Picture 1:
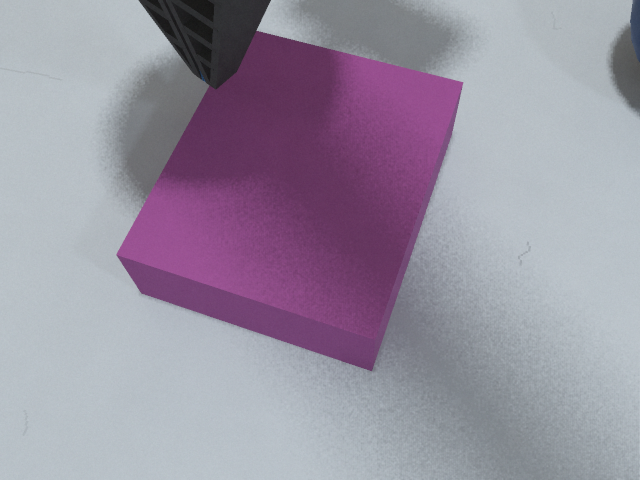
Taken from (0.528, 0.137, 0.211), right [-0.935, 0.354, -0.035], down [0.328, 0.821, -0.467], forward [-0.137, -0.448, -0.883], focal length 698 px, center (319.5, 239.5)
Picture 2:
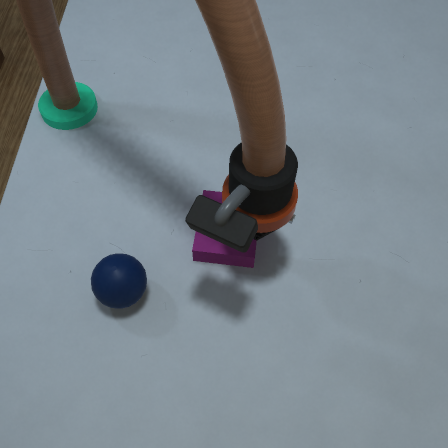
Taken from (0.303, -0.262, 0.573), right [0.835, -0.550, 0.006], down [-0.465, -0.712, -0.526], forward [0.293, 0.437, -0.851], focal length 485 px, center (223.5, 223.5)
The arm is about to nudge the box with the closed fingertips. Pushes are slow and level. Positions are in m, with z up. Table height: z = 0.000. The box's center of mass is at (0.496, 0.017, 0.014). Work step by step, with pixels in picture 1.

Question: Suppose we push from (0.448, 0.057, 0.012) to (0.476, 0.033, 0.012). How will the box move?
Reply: Center of mass: (302, 187)
Path: (487, 243) to (377, 211)
Looking along the push, its line passes 0.001 m right of the center of mass.
That leaves almost no lever to turn it.
Answer: It slides along with almost no turn.
